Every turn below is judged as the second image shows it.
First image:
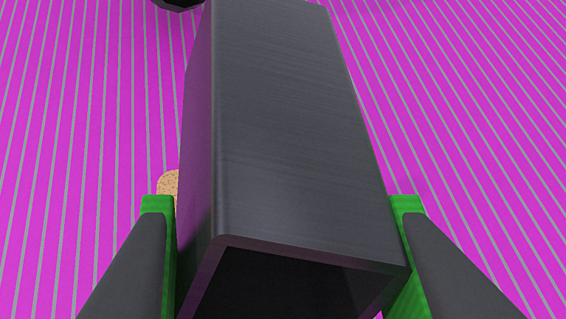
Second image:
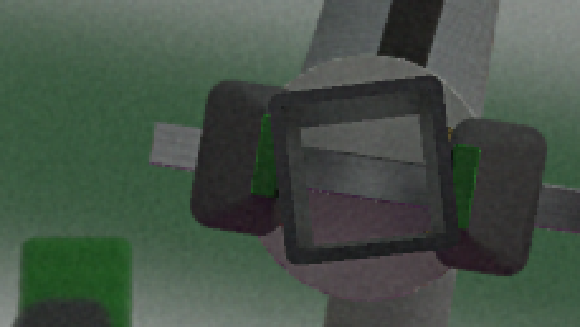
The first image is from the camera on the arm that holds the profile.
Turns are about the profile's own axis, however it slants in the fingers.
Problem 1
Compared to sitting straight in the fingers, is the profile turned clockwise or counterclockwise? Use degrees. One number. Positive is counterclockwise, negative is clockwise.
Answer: 16
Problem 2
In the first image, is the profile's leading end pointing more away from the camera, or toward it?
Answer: Away
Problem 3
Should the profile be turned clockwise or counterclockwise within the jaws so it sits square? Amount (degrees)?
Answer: 16° clockwise
